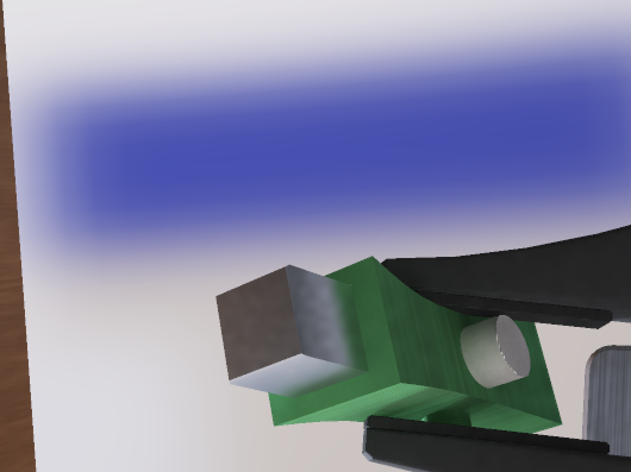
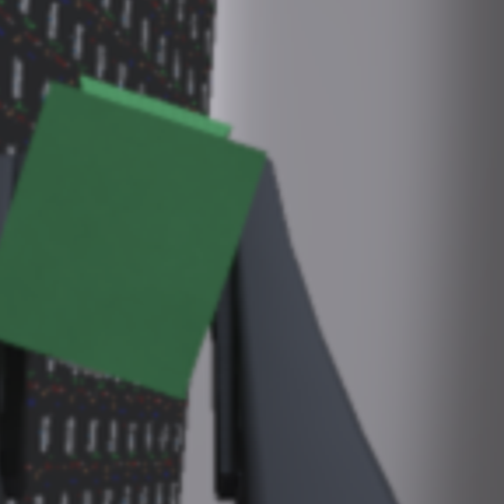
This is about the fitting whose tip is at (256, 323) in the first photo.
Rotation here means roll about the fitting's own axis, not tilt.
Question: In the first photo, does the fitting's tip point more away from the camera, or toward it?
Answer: toward

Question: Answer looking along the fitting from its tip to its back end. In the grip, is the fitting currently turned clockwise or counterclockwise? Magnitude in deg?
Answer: counterclockwise, 18°
